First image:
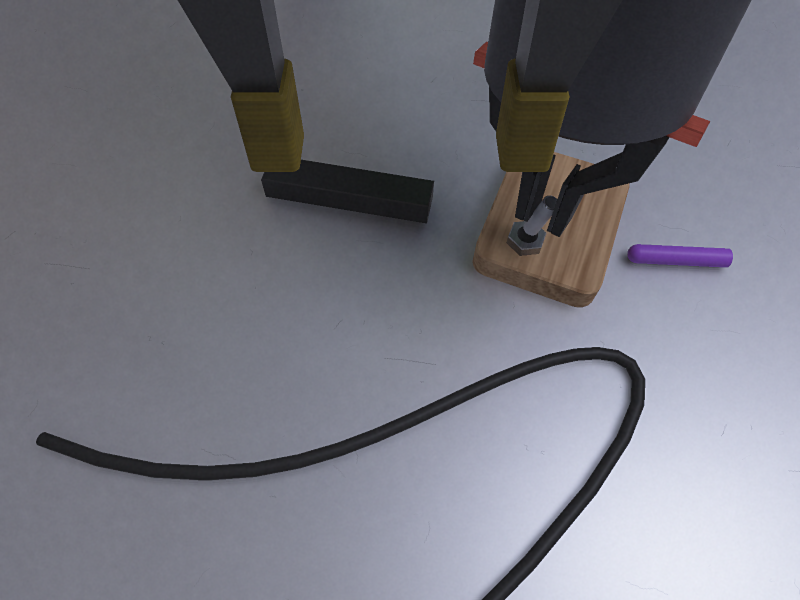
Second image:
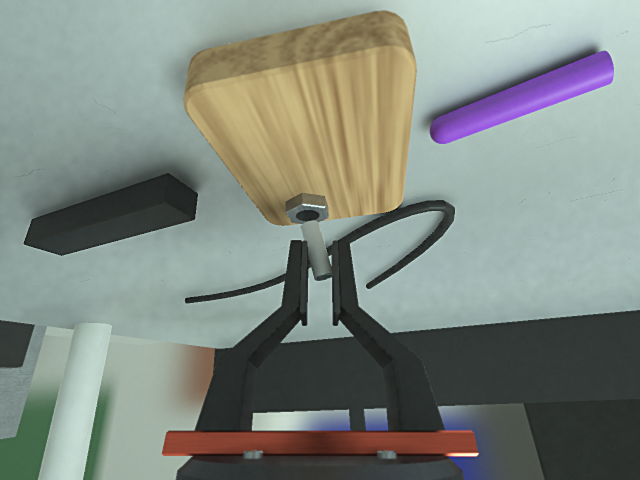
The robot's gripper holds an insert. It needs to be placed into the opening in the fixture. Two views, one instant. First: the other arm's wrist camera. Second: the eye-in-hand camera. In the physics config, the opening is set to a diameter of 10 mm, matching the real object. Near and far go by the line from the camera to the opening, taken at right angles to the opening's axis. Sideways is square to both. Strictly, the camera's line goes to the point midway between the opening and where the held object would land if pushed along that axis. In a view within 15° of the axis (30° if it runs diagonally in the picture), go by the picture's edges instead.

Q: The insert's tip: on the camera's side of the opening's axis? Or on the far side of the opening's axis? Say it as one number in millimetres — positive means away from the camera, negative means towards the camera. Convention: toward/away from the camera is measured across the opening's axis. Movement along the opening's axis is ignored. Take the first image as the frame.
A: 0.3
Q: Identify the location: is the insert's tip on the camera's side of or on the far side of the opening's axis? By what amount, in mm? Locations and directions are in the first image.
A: far side, 0.3 mm
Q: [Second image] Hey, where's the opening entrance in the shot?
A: (307, 215)
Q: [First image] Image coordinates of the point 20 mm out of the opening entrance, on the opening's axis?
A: (536, 208)
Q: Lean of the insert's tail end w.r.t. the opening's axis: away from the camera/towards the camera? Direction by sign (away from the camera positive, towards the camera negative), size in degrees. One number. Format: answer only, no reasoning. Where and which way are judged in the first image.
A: -3
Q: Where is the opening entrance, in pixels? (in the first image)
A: (527, 234)
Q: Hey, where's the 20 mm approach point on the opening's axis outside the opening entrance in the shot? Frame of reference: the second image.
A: (309, 260)
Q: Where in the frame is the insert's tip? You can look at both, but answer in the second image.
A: (309, 225)
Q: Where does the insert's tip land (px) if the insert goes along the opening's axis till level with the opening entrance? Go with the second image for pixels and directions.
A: (308, 215)
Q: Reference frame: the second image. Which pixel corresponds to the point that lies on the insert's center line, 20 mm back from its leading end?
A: (322, 270)
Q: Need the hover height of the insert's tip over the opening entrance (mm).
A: 4.7 mm
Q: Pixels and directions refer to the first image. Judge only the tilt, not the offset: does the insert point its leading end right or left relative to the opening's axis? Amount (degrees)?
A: left, 12 deg
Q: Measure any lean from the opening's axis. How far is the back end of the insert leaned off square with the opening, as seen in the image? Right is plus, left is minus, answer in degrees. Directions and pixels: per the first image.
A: 12°
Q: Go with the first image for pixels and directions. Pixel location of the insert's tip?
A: (531, 228)
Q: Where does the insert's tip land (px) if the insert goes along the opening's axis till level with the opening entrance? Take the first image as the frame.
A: (529, 234)
